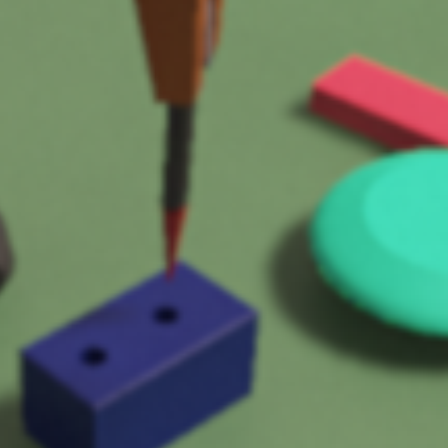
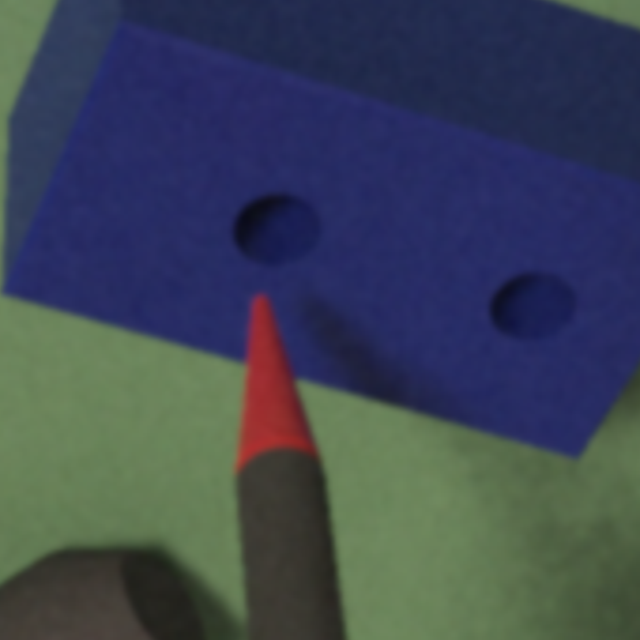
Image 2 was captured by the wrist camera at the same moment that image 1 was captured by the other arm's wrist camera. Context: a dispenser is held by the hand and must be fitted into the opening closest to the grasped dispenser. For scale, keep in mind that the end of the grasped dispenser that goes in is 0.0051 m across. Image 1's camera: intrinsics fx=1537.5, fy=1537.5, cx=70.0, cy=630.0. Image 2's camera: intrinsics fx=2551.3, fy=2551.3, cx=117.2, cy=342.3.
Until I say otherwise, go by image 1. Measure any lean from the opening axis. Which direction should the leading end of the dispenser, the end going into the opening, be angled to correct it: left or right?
right
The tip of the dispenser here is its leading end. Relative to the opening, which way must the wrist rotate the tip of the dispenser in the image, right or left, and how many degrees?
Right, 2 degrees
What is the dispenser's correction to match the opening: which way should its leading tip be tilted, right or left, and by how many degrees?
Right, 2 degrees
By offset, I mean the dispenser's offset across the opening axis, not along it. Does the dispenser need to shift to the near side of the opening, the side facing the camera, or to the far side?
near
